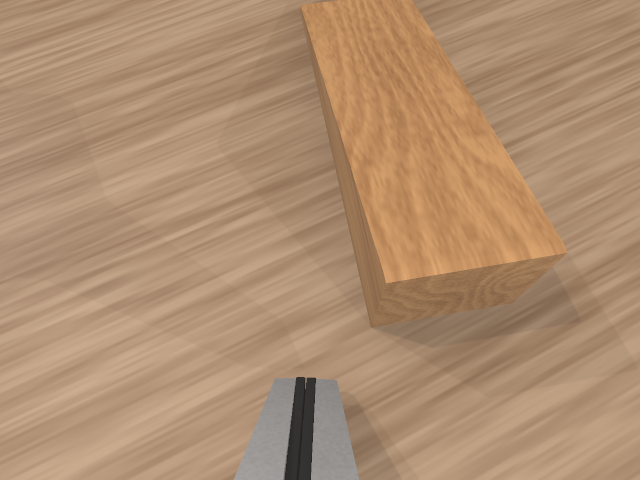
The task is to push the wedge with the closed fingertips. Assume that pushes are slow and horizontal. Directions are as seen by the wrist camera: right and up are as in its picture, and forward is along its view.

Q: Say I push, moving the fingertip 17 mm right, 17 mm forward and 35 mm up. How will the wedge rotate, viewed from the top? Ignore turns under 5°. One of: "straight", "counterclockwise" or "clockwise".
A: counterclockwise

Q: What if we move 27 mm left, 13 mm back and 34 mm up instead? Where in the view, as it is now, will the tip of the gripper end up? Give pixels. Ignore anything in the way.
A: (149, 216)

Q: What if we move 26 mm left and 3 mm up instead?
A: (172, 375)
